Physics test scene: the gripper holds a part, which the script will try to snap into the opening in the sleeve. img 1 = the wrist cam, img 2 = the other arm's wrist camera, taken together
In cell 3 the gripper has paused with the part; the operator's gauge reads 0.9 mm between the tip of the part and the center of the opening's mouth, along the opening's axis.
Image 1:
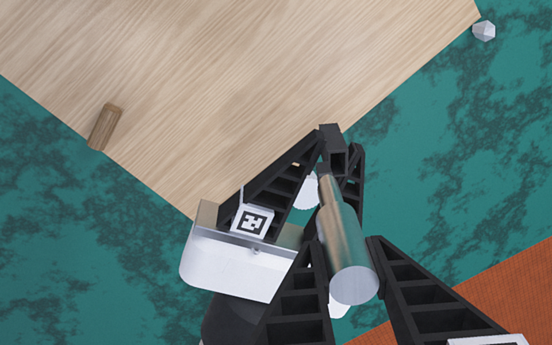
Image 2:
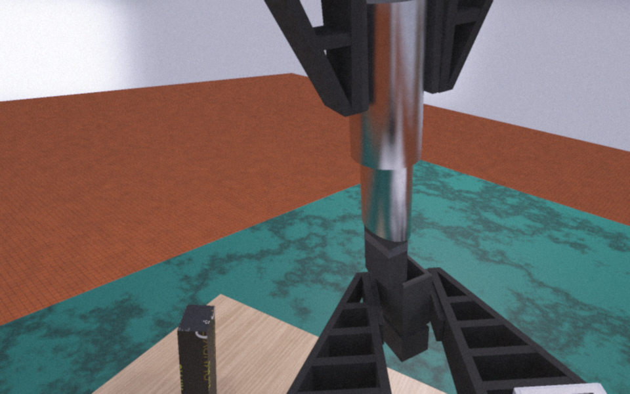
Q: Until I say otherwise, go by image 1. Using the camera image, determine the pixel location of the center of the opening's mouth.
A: (337, 164)
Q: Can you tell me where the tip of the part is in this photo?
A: (322, 170)
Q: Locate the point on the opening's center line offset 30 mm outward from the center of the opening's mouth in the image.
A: (351, 204)
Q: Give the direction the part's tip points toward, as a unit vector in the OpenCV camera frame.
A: [-0.04, -0.51, 0.86]
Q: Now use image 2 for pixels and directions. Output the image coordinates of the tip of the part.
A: (385, 277)
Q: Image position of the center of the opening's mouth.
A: (402, 266)
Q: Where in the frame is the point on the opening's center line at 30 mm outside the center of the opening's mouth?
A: (404, 166)
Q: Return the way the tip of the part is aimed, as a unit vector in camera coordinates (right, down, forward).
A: [0.08, 0.86, 0.50]
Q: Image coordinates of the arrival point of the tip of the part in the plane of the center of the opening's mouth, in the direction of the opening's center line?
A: (385, 279)
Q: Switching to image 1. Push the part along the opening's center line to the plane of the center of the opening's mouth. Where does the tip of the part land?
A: (322, 169)
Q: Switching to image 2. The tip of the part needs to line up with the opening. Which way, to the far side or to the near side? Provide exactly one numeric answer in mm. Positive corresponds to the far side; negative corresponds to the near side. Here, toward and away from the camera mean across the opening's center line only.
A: 5.6
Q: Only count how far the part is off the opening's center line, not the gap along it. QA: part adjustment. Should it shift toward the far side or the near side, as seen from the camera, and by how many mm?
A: Far side, 5.6 mm
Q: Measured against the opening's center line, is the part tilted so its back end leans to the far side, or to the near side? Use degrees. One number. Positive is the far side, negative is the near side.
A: 0
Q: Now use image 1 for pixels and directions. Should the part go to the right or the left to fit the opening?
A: It should go to the right.
